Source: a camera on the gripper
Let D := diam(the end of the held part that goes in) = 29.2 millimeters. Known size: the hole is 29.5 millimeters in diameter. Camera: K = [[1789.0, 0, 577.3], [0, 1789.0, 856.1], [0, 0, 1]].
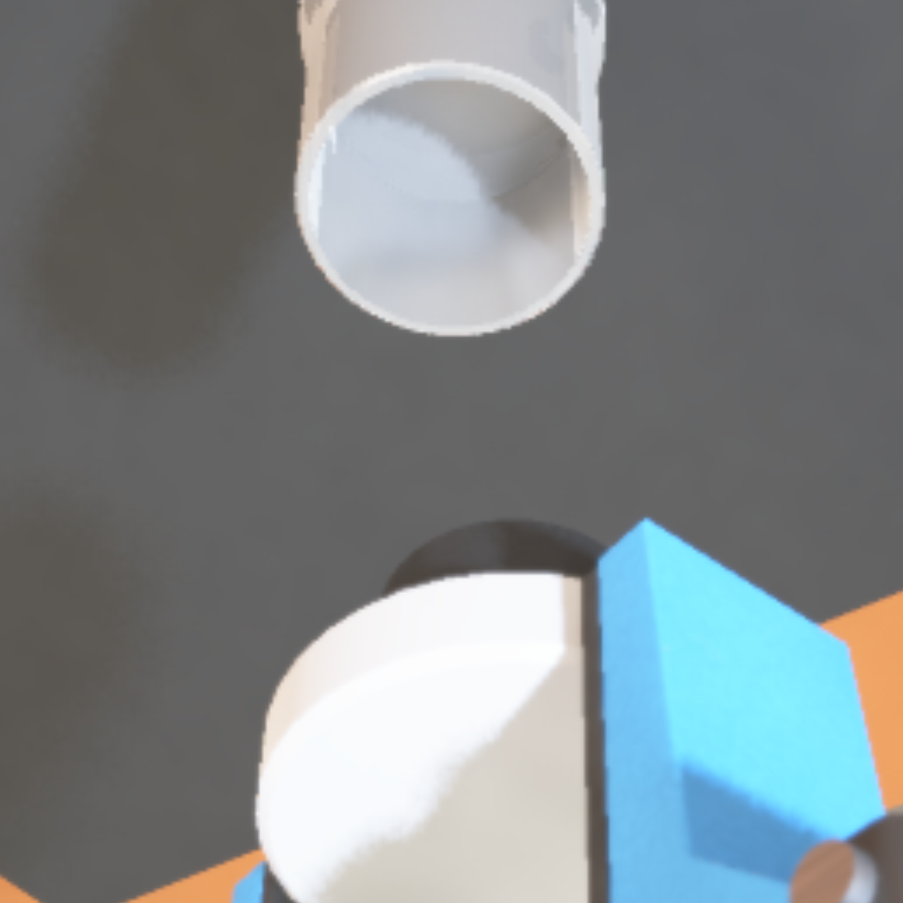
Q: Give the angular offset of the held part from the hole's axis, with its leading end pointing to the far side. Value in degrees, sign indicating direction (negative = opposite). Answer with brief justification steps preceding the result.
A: Leading end at (513, 625)
20 mm back along its center line: (515, 794)
If it were straight, that would be at (516, 803)
The difference has a component of 8.7 px to the near side
At about 7.62 px/mm, that's 8.7 / 7.62 = 1.1 mm
Its tail end leans asin(1.1 / 20) = 3° that way, so its leading end points to the far side
So: 3
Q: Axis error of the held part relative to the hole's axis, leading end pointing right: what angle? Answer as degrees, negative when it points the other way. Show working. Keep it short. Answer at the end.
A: Leading end at (513, 625)
20 mm back along its center line: (515, 794)
If it were straight, that would be at (516, 803)
The difference has a component of 0.8 px left
At about 12.31 px/mm, that's 0.8 / 12.31 = 0.1 mm
Its tail end leans asin(0.1 / 20) = 0° that way
So: 0
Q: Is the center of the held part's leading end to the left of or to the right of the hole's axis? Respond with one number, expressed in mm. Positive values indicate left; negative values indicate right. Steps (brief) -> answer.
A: Leading end at (513, 625), hole at (450, 210)
Gap along the axis ≈ 55.7 mm
Pushed straight in, it lands at (506, 244)
Its miss has a component of 56.0 px right
Scale that way ≈ 9.49 px/mm
Offset = 56.0 / 9.49 = 5.9 mm
So: -5.9
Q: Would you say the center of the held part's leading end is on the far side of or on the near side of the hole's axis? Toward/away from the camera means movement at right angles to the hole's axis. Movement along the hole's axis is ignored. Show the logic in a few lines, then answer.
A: Leading end at (513, 625), hole at (450, 210)
Gap along the axis ≈ 55.7 mm
Pushed straight in, it lands at (506, 244)
Its miss has a component of 32.8 px to the far side
Scale that way ≈ 8.3 px/mm
Offset = 32.8 / 8.3 = 4.0 mm
So: far side
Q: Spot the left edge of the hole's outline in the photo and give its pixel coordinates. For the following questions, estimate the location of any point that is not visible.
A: (309, 207)
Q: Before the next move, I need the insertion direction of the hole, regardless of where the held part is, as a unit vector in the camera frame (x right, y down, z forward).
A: [-0.03, -0.81, 0.59]
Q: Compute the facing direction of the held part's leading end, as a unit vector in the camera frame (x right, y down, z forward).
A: [-0.03, -0.77, 0.64]
